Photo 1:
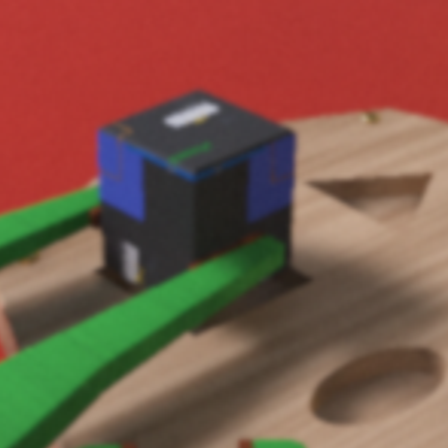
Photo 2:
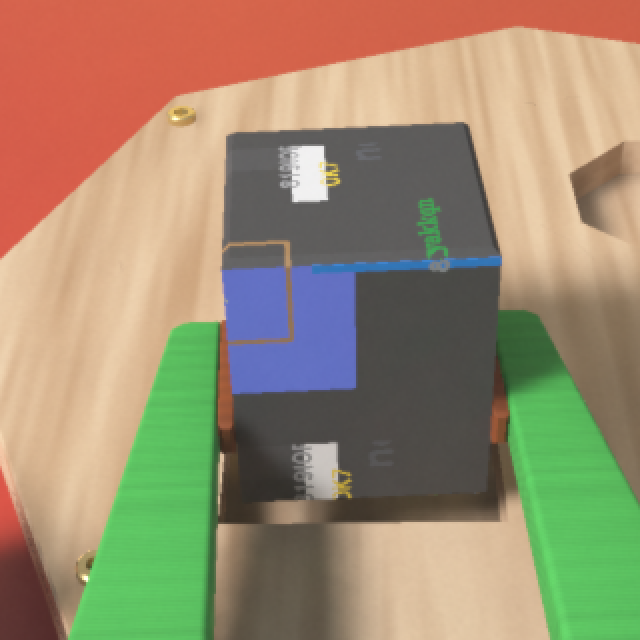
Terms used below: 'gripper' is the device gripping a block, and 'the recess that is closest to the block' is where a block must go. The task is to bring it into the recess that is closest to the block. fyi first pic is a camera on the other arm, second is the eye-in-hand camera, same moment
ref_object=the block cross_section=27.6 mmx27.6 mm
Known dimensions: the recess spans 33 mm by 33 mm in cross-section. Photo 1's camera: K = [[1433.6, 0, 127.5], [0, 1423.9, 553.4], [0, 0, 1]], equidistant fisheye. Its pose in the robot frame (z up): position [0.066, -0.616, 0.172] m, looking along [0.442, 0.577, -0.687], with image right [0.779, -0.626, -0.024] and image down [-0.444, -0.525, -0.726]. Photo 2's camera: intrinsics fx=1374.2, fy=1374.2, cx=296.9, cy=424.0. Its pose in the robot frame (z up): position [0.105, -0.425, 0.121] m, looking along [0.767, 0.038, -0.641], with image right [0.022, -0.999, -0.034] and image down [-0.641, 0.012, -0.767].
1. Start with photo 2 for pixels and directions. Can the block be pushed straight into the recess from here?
No. Turn the block 3° clockwise, as seen from its back end. Then push it straight in.
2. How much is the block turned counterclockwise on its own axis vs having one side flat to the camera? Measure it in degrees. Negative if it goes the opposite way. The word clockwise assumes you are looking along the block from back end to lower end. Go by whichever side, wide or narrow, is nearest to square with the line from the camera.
3
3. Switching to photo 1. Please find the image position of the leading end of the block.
x=196, y=268
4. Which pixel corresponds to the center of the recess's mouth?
x=203, y=274
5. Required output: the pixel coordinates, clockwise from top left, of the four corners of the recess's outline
x=91, y=270, x=210, y=219, x=315, y=279, x=195, y=337
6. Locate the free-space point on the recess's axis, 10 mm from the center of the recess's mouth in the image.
x=203, y=233
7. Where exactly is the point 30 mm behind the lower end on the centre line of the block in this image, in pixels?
x=196, y=139
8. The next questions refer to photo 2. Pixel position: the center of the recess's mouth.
x=360, y=429
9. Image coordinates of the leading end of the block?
x=357, y=424
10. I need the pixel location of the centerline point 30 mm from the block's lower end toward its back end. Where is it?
x=354, y=208
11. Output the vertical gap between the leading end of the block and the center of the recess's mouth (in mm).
1.9 mm
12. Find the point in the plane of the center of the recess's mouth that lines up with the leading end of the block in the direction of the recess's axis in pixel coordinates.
x=357, y=436
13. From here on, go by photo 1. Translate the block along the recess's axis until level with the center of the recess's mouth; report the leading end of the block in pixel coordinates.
x=196, y=276
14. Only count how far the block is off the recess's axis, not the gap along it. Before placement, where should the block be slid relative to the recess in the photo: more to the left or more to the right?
It should be slid more to the right.
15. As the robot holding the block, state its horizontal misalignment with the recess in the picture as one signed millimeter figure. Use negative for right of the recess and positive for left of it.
+1.4 mm
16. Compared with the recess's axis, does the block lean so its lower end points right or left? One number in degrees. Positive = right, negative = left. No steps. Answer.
0
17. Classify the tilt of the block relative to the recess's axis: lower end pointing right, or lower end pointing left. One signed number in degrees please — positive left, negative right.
0
